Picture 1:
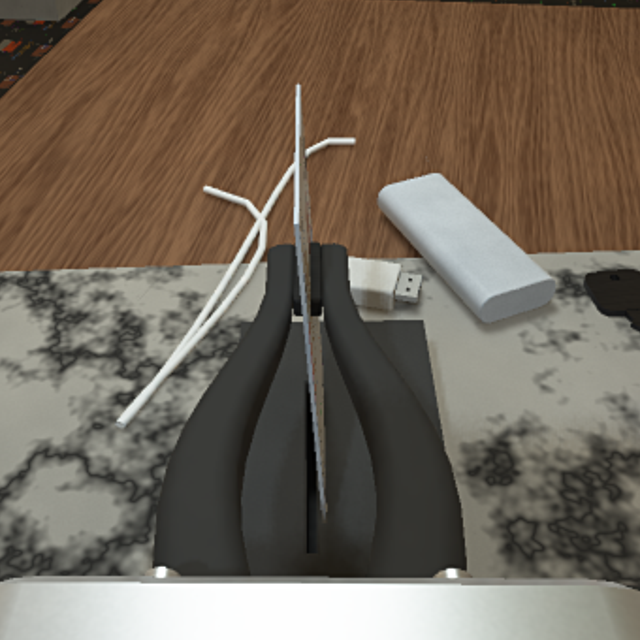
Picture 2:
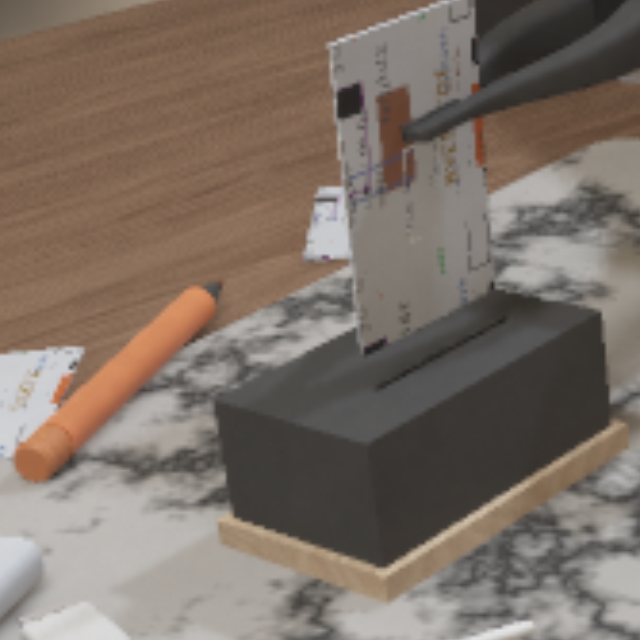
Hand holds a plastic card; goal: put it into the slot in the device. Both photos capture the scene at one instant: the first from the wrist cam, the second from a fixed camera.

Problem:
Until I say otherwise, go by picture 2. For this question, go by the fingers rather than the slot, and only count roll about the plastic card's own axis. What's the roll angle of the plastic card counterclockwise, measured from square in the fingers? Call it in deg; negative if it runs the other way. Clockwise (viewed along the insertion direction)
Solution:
0
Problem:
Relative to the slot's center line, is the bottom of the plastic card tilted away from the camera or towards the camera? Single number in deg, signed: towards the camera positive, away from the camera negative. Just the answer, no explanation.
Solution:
-2
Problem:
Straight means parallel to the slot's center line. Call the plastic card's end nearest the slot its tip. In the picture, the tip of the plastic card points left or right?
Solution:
left
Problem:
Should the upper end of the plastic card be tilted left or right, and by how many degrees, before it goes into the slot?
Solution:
Left, 2 degrees
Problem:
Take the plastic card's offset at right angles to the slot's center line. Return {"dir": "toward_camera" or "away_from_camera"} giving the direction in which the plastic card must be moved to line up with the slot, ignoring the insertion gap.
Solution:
{"dir": "toward_camera"}
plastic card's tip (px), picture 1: [322, 434]
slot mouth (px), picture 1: [311, 458]
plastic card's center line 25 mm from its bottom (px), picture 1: [316, 364]
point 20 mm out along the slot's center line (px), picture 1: [309, 406]
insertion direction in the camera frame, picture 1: [0.05, 0.80, 0.59]
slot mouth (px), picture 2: [444, 351]
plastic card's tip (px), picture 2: [429, 322]
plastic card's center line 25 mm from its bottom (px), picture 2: [422, 237]
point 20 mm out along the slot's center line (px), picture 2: [435, 283]
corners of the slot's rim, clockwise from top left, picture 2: [371, 387], [505, 315], [512, 316], [378, 389]
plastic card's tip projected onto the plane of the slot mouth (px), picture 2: [433, 350]
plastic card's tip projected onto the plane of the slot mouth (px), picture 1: [323, 455]
